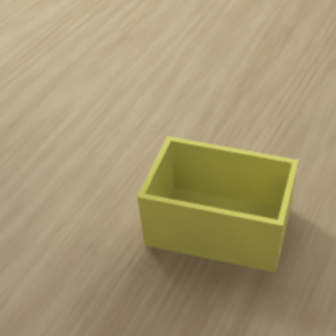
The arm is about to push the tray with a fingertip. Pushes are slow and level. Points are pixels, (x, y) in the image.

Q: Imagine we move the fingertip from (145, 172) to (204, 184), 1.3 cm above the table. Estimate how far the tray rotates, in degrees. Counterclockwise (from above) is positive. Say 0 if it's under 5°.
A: -18
